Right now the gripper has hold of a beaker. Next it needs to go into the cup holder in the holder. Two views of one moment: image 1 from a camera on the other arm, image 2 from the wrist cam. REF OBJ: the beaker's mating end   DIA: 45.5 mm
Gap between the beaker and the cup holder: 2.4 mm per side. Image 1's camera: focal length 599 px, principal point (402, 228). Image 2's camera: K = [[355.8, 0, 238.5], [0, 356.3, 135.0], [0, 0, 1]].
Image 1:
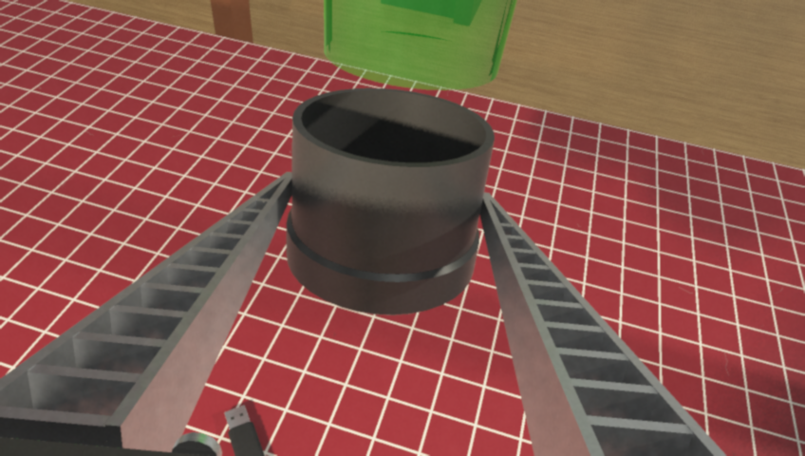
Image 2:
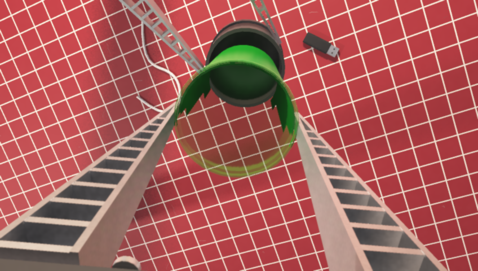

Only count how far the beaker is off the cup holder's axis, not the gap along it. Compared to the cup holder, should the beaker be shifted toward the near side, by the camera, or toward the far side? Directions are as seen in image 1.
Toward the near side, 3 mm.
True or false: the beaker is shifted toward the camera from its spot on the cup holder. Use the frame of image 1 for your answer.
False
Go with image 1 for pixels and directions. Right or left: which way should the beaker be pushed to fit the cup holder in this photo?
It should be pushed to the left.
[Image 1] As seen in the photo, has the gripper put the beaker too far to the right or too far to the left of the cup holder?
It has put it too far to the right.
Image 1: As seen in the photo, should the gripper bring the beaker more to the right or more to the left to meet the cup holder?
It should bring it more to the left.
